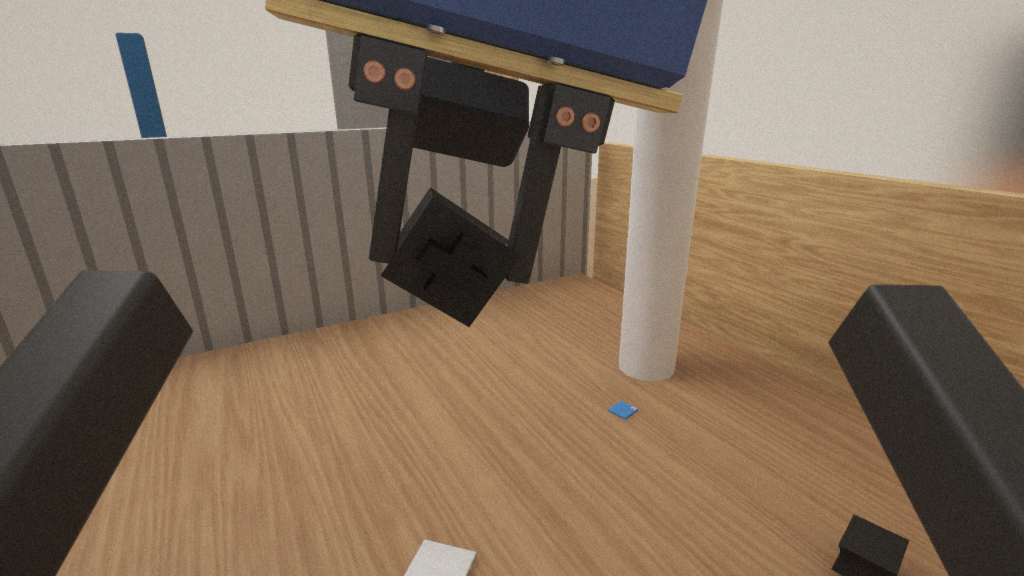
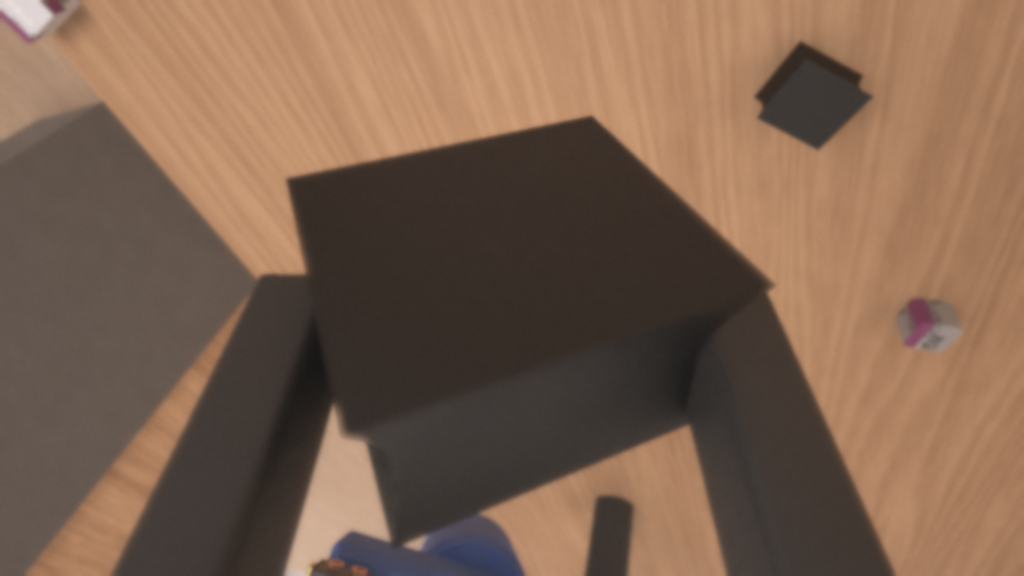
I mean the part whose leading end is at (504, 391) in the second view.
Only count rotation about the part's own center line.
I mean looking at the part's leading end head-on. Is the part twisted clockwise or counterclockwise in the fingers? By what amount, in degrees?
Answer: 24 degrees clockwise
